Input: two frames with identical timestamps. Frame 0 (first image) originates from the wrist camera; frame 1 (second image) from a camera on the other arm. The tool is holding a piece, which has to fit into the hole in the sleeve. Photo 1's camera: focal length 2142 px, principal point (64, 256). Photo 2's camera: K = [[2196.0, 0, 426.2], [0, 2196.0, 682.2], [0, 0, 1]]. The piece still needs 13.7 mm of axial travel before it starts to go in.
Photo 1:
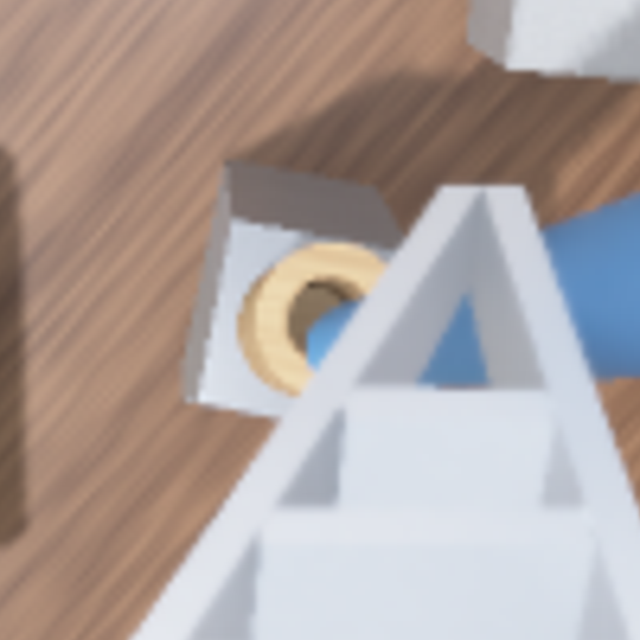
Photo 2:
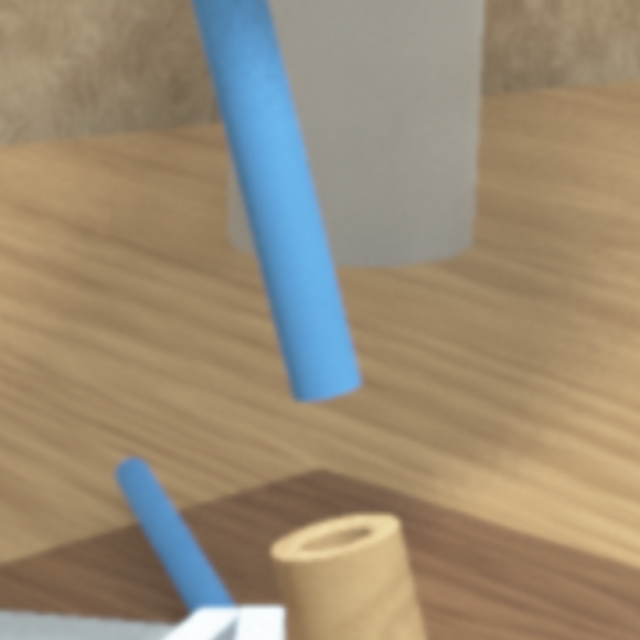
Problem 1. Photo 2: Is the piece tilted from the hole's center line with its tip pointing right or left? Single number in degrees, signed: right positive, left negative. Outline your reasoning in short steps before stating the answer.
Tip at (327, 390)
30 mm back along its center line: (244, 57)
If it were straight, that would be at (245, 56)
The difference has a component of 1.9 px left
At about 11.58 px/mm, that's 1.9 / 11.58 = 0.2 mm
Its rear end leans asin(0.2 / 30) = 0° that way
=> 0
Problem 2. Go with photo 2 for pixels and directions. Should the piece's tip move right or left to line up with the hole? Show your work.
Tip at (327, 390), hole at (335, 537)
Gap along the axis ≈ 13.7 mm
Pushed straight in, it lands at (361, 532)
Its miss has a component of 26.6 px right
Scale that way ≈ 10.74 px/mm
Offset = 26.6 / 10.74 = 2.5 mm
=> left
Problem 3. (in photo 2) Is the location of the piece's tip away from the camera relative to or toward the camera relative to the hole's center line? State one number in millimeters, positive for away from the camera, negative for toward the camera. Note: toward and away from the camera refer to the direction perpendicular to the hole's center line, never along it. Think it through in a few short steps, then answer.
Tip at (327, 390), hole at (335, 537)
Gap along the axis ≈ 13.7 mm
Pushed straight in, it lands at (361, 532)
Its miss has a component of 2.1 px toward the camera
Scale that way ≈ 2.83 px/mm
Offset = 2.1 / 2.83 = 0.7 mm
=> -0.7
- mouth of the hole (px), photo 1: (332, 320)
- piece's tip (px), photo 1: (350, 349)
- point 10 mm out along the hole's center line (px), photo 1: (348, 315)
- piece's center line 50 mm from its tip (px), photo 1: (486, 320)
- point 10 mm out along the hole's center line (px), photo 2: (309, 434)
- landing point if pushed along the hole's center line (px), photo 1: (328, 353)
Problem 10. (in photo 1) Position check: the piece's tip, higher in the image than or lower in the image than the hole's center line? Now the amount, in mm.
lower, 2.6 mm
